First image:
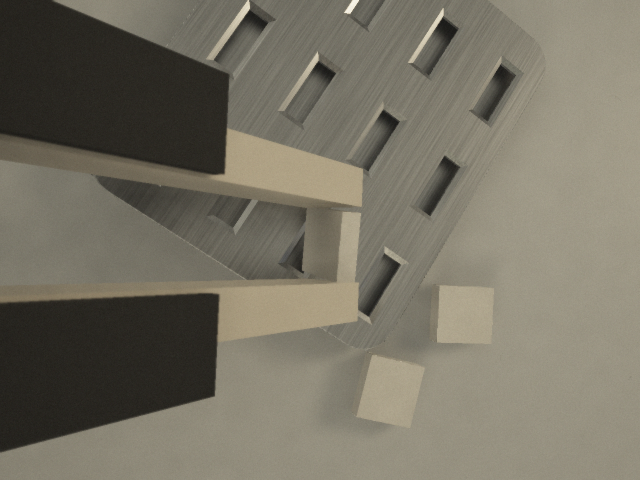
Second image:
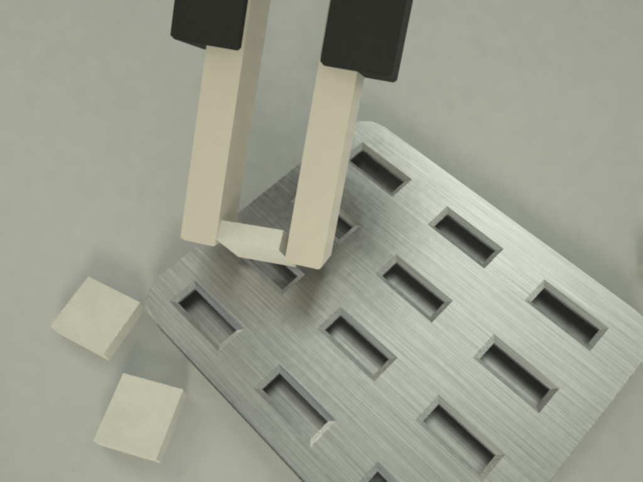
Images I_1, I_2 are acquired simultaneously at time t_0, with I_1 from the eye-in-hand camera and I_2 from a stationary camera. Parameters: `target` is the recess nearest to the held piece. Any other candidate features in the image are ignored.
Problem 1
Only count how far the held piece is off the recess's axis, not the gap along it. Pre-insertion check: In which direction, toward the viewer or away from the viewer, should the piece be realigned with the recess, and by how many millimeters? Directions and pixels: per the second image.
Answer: Toward the viewer, 1 mm
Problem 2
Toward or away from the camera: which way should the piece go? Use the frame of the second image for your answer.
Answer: Toward the camera
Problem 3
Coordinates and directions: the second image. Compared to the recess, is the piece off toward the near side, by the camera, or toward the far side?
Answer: Toward the far side, 1 mm.
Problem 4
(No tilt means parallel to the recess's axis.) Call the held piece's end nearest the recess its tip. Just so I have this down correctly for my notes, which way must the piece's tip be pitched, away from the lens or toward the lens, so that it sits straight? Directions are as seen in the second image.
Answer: Toward
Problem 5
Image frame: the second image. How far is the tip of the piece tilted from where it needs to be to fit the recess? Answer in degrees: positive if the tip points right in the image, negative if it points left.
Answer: +13°
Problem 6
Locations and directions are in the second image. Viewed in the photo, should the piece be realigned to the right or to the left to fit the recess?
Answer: Left
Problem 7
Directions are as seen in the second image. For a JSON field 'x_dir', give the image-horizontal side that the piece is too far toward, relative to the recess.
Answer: right
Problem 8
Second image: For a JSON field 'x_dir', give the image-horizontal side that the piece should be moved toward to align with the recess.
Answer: left
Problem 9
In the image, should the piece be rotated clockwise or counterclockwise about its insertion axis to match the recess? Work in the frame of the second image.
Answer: clockwise
